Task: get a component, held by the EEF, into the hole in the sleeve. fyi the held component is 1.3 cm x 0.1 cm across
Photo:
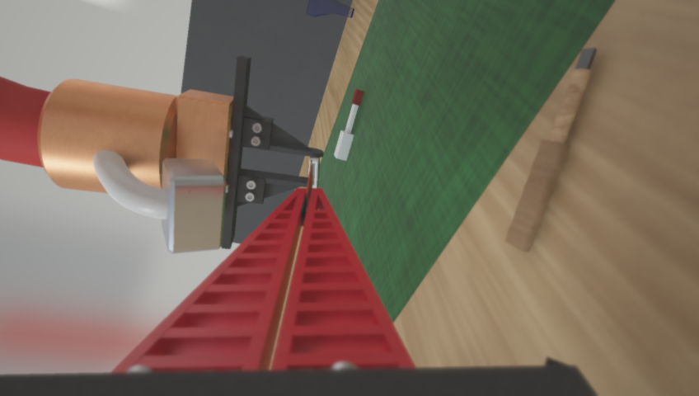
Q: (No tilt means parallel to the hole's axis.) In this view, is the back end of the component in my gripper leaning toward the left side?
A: No
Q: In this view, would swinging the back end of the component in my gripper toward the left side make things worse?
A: No
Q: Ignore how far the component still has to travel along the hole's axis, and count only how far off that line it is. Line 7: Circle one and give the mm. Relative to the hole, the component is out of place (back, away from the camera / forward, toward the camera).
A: Forward, toward the camera, 6 mm
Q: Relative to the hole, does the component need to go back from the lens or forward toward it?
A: Back from the lens, 6 mm.
